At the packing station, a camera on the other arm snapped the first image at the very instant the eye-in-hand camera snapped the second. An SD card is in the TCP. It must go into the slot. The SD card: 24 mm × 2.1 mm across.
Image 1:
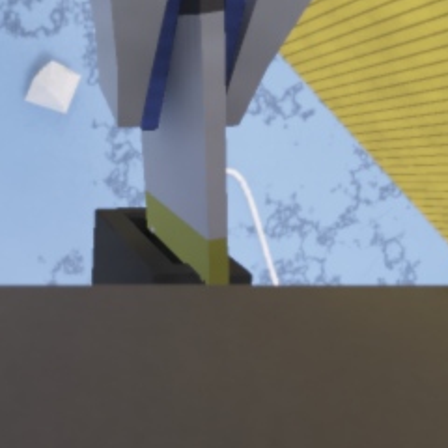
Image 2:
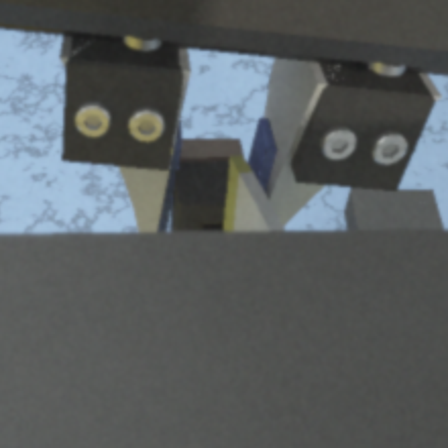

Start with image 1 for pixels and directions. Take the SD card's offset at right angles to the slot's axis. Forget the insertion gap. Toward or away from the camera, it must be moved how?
Away from the camera

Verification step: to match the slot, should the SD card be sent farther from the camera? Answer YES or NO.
YES

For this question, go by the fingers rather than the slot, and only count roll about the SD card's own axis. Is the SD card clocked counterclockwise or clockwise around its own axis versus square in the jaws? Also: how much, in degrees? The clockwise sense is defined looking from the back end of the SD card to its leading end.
0 deg

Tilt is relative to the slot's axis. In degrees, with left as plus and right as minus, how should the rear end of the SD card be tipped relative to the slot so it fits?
-8°

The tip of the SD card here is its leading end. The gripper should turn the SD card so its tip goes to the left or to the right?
So the tip goes to the left.

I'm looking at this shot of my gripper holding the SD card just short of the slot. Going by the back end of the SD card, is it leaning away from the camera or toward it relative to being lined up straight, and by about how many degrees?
Toward the camera, 3°

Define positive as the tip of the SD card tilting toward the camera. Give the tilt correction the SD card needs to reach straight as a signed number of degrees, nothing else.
3
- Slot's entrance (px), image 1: [161, 234]
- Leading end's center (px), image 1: [182, 253]
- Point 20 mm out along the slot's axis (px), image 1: [175, 86]
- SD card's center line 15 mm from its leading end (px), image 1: [176, 126]
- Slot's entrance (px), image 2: [210, 285]
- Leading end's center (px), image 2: [230, 220]
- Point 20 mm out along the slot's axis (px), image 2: [221, 363]
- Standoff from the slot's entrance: 1.9 mm
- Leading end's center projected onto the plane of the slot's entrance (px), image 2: [229, 214]
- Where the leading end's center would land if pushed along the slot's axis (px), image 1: [181, 268]
